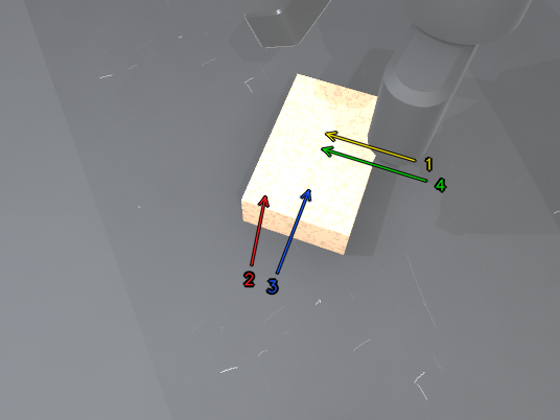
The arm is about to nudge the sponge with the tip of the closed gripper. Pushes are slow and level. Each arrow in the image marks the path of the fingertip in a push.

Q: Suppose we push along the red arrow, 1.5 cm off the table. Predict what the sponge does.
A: It slides, and turns clockwise by about 10° (seen from above).
